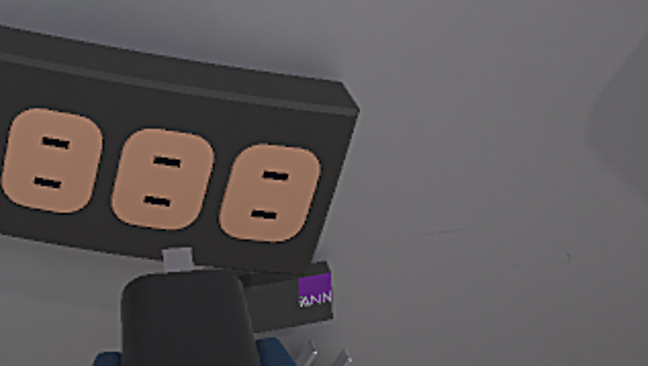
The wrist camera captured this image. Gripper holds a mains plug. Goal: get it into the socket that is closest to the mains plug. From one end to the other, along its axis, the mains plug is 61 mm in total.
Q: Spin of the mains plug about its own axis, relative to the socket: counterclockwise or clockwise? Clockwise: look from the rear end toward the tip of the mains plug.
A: counterclockwise
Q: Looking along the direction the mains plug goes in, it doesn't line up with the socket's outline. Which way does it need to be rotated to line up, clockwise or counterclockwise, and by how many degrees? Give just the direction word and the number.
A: clockwise 16
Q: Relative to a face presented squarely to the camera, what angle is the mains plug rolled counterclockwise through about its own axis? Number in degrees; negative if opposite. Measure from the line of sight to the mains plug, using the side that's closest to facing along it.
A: -2
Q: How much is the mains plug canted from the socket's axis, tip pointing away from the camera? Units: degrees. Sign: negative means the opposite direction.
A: 2
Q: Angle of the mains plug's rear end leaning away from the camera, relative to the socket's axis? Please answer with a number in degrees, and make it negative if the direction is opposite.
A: -2
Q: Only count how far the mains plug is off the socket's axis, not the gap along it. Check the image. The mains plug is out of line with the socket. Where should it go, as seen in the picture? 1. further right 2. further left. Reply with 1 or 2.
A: 2
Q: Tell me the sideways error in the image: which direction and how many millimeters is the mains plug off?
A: Right, 1.3 mm
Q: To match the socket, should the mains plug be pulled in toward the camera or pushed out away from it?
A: Pulled in
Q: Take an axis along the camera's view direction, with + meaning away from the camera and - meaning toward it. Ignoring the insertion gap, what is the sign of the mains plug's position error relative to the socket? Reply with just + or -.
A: +
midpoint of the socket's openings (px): [162, 181]
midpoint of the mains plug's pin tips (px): [178, 272]
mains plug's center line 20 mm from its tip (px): [183, 322]
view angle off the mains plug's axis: 34 deg
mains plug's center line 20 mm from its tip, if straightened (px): [184, 324]
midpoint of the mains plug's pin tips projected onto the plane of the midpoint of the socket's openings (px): [168, 192]
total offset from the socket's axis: 3.8 mm
